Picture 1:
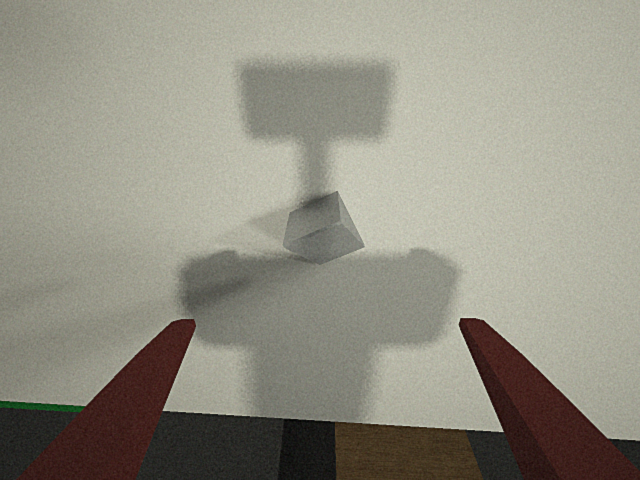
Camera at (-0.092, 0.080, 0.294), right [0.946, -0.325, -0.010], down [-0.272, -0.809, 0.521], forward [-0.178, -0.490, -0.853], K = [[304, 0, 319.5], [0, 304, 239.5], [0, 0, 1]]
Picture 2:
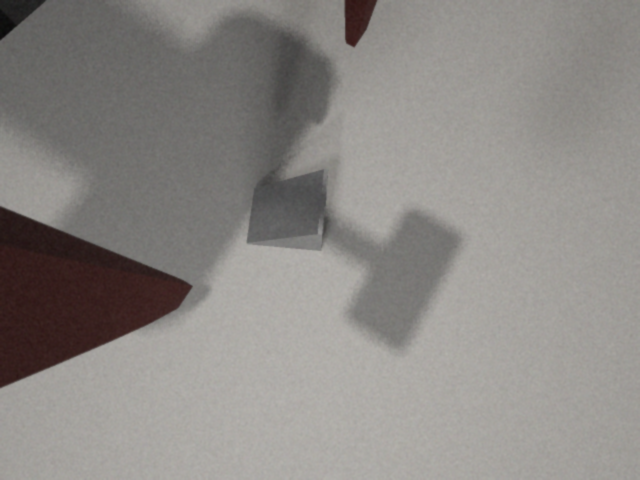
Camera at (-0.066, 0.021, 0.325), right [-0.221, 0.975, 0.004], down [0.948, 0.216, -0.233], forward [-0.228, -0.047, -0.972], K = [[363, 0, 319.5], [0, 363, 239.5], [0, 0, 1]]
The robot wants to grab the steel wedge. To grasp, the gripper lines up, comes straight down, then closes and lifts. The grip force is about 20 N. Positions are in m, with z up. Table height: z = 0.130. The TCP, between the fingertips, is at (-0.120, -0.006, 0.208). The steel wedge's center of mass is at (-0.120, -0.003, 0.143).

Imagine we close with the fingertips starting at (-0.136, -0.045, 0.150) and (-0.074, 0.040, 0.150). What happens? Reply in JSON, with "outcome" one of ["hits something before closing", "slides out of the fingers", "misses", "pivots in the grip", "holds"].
{"outcome": "slides out of the fingers"}
